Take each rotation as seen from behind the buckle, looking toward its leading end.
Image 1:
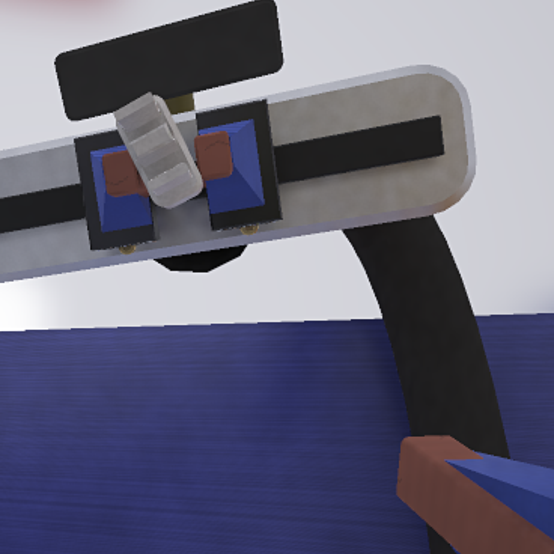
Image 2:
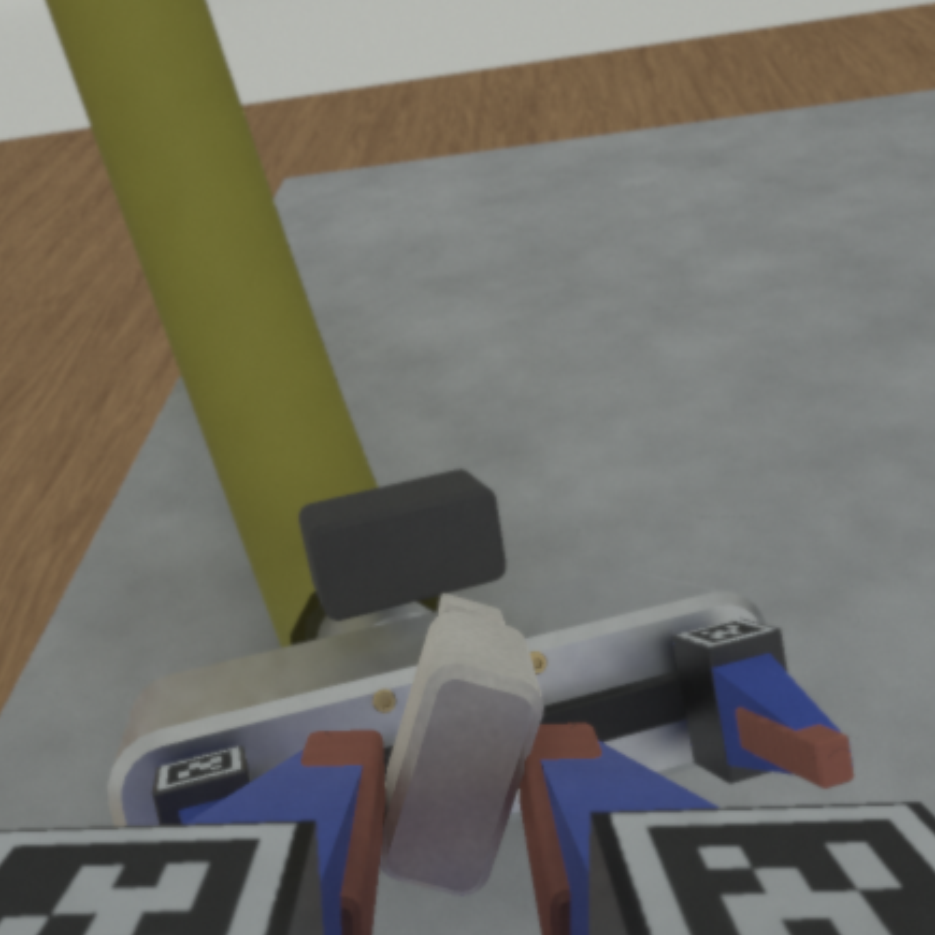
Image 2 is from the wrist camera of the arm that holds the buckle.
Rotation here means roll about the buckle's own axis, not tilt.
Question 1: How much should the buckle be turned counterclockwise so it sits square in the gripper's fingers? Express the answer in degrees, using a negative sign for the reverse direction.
17.8
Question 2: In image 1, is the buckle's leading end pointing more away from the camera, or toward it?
Toward
